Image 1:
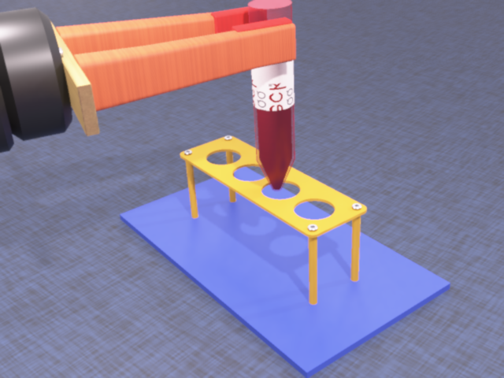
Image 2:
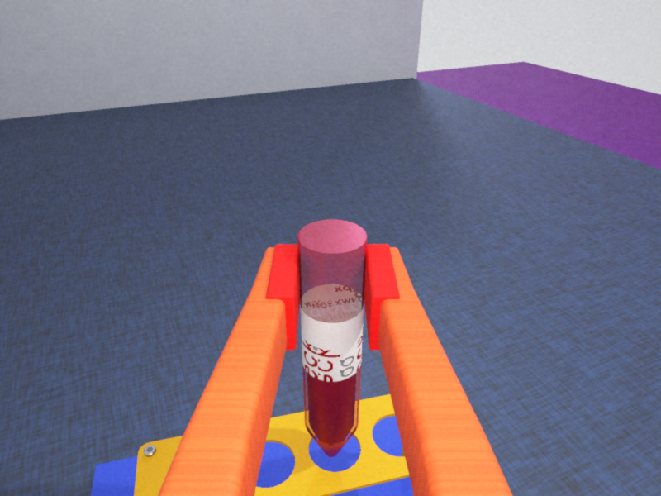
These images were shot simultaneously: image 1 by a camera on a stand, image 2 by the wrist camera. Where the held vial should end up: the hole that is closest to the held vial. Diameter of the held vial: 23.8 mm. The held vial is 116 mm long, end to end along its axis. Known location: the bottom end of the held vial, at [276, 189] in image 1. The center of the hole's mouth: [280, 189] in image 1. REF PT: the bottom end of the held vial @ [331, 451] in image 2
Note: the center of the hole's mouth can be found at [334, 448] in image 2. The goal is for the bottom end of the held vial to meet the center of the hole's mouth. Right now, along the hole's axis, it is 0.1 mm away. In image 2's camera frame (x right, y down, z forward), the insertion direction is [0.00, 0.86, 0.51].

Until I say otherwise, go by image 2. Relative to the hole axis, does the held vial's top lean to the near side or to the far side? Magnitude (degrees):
0 degrees
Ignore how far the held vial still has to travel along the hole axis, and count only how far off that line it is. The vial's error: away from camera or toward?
Toward the camera.
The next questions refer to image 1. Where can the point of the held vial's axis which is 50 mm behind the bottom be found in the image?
[274, 115]
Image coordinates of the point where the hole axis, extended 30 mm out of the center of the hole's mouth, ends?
[279, 146]
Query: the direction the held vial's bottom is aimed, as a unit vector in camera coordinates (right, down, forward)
[0.05, 0.87, 0.49]
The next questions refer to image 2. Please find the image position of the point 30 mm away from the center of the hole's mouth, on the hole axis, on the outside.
[335, 403]
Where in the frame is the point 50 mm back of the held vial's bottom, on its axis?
[331, 373]
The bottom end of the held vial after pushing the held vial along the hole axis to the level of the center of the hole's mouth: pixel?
[331, 451]
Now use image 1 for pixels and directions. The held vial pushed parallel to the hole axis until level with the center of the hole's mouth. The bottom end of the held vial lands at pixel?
[276, 189]
